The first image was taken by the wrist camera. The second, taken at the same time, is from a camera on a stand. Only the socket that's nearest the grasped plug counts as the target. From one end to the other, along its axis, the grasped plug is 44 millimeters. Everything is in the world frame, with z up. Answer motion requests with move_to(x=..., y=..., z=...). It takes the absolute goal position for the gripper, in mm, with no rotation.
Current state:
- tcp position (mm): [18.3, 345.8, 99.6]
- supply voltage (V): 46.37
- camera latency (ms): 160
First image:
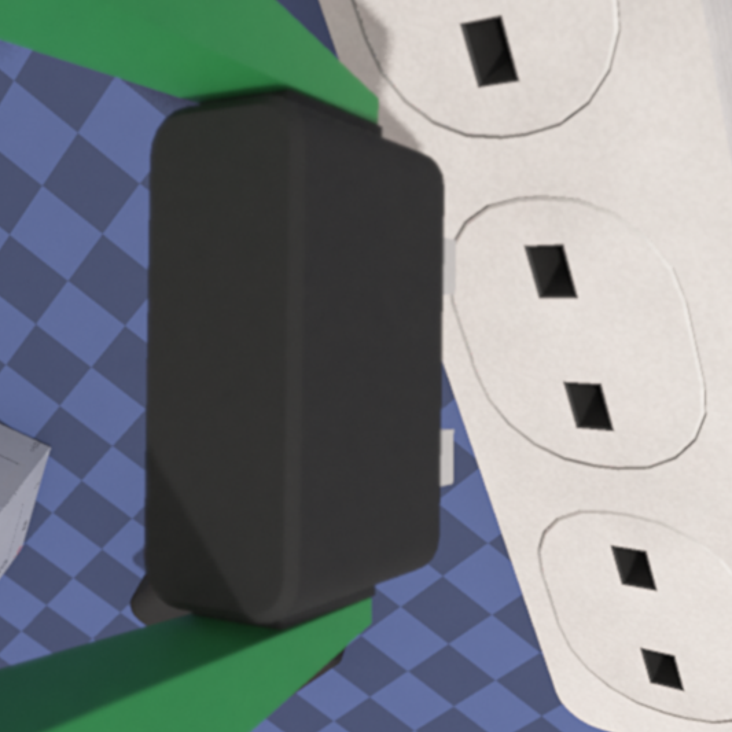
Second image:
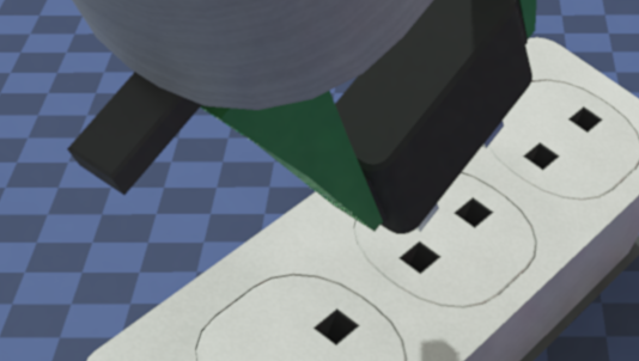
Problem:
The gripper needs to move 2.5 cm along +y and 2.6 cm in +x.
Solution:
move_to(x=44.3, y=370.8, z=99.6)
